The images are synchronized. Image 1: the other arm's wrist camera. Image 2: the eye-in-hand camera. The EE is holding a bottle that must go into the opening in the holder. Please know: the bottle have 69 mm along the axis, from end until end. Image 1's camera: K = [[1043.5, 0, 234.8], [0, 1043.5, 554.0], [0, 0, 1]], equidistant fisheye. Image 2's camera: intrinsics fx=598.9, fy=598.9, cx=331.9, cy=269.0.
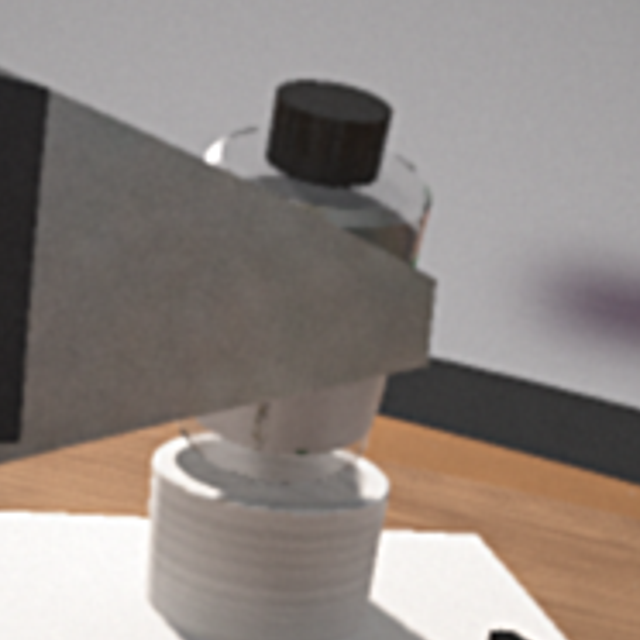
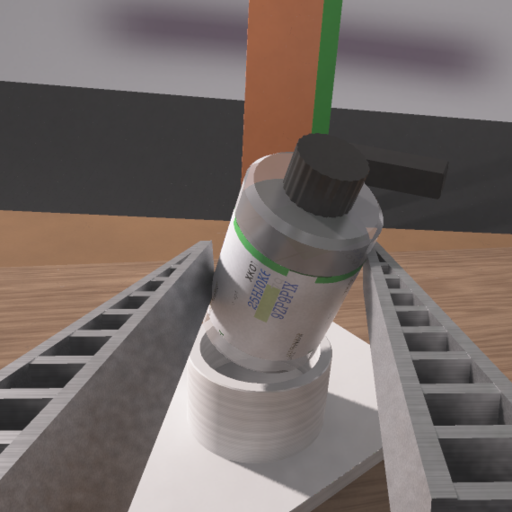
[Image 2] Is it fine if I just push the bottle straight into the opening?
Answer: Not yet. Swing the bottle's top 12.8 deg to the left and 17.0 deg away from the viewer, pivoting on its leading end. Move the bottle 2 mm away from the viewer. Then guide it straight in.
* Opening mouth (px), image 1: [272, 467]
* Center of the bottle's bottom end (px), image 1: [270, 426]
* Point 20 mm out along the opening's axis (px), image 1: [284, 372]
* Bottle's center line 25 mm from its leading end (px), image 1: [291, 321]
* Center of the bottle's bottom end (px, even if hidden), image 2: [261, 326]
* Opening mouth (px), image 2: [260, 345]
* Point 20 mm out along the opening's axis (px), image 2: [264, 294]
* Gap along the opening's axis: 9 mm
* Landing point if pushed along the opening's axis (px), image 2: [259, 349]
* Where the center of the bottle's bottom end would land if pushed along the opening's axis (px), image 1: [265, 469]
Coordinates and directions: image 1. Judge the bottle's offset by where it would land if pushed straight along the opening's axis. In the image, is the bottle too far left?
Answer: Yes
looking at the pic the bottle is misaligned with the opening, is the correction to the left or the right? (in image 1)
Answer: to the right
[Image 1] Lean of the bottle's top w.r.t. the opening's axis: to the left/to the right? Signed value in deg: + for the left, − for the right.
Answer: -3.2
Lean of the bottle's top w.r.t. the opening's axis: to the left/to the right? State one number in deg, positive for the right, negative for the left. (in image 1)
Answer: 3.2
